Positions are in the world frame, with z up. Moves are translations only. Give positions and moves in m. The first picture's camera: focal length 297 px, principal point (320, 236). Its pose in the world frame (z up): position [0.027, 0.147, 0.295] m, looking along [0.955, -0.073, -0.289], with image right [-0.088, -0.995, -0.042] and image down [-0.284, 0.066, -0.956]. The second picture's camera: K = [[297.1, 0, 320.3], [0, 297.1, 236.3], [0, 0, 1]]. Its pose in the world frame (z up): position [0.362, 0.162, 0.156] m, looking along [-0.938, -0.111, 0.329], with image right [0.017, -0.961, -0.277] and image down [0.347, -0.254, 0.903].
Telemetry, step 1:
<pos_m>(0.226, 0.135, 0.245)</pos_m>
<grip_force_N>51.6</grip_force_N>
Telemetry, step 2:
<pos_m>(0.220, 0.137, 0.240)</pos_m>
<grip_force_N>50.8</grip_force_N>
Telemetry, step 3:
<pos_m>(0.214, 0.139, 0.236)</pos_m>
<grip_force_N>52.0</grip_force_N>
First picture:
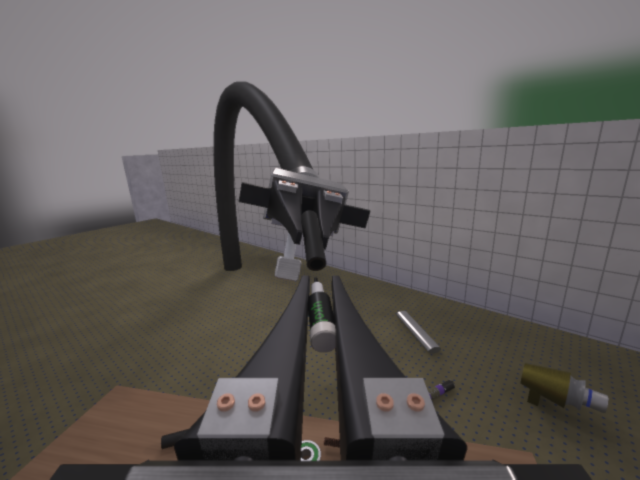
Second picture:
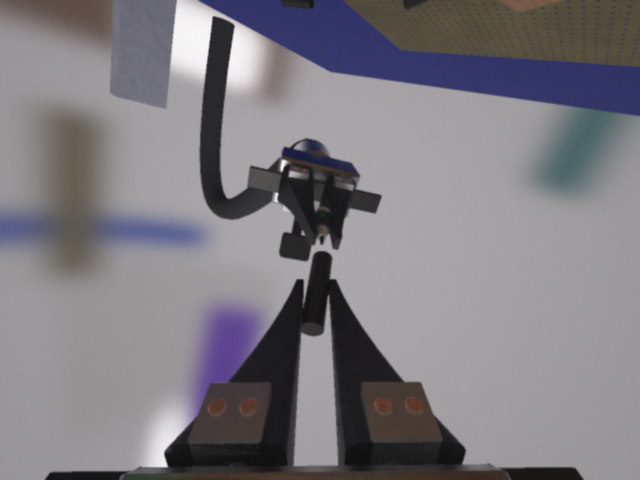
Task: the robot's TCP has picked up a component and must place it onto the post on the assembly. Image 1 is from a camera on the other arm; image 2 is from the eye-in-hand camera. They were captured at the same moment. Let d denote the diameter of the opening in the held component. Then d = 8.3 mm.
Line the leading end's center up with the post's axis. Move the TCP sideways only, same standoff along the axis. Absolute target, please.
(0.214, 0.141, 0.233)
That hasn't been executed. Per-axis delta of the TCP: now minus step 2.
(-0.006, 0.002, -0.004)
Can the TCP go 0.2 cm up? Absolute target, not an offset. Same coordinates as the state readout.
(0.214, 0.139, 0.238)
